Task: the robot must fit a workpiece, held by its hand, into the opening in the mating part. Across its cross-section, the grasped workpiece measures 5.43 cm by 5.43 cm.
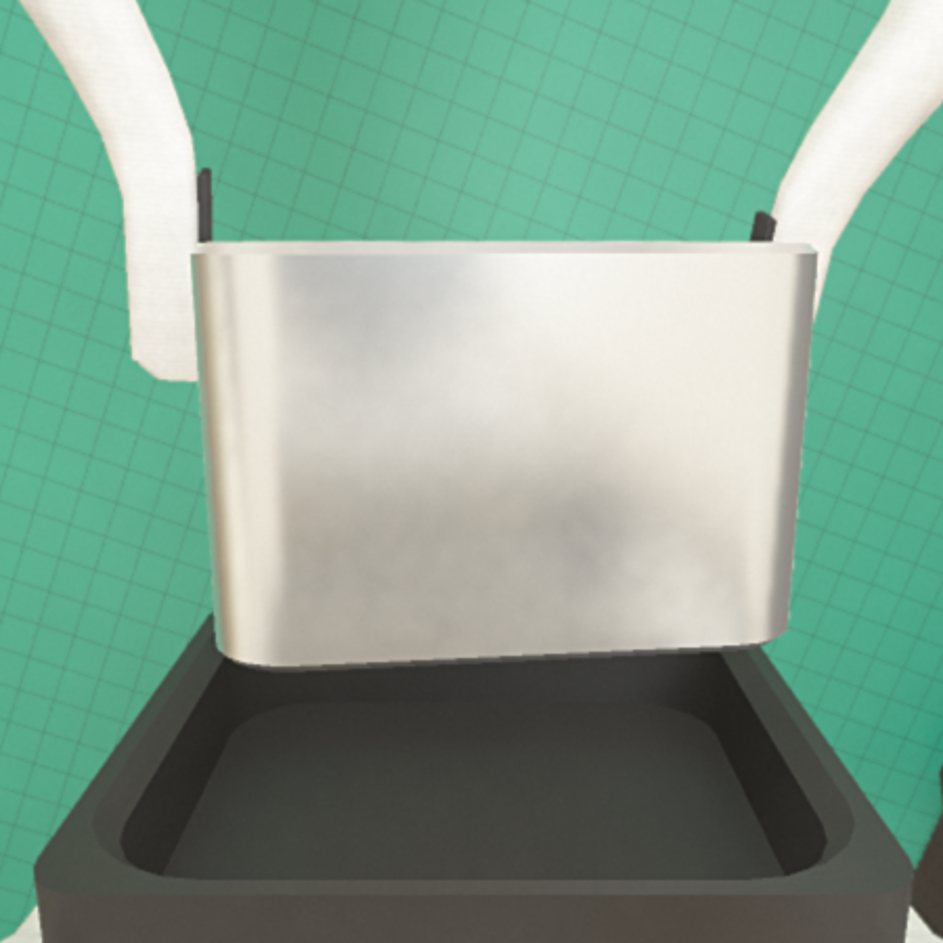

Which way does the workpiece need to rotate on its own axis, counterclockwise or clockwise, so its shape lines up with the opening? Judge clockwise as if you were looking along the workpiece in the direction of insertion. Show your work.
Across its leading end, its midline runs from (241, 584) to (706, 566)
Matched to the opening, that would run from (245, 575) to (714, 575)
So it's rolled about 7° counterclockwise
So: clockwise
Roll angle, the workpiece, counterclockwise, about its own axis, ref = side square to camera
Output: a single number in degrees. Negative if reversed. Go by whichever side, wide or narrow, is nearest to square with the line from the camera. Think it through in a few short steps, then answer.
Across its leading end, its midline runs from (241, 584) to (706, 566)
Square to the camera, that would run from (245, 574) to (715, 575)
So it's rolled about 8° counterclockwise
So: 8
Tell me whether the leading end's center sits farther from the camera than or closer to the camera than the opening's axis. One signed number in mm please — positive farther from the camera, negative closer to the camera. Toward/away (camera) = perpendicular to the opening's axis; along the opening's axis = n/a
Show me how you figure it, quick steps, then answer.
Leading end at (480, 575), opening at (473, 706)
Gap along the axis ≈ 9.7 mm
Pushed straight in, it lands at (480, 656)
Its miss has a component of 49.9 px farther from the camera
Scale that way ≈ 3.55 px/mm
Offset = 49.9 / 3.55 = 14.1 mm
So: 14.1
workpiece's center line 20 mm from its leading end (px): (480, 396)
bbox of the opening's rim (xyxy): [83, 611, 863, 865]
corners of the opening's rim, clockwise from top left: (241, 611), (705, 611), (863, 865), (83, 865)
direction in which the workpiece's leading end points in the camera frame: [0.00, 0.96, 0.28]
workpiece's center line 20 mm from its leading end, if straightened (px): (480, 396)
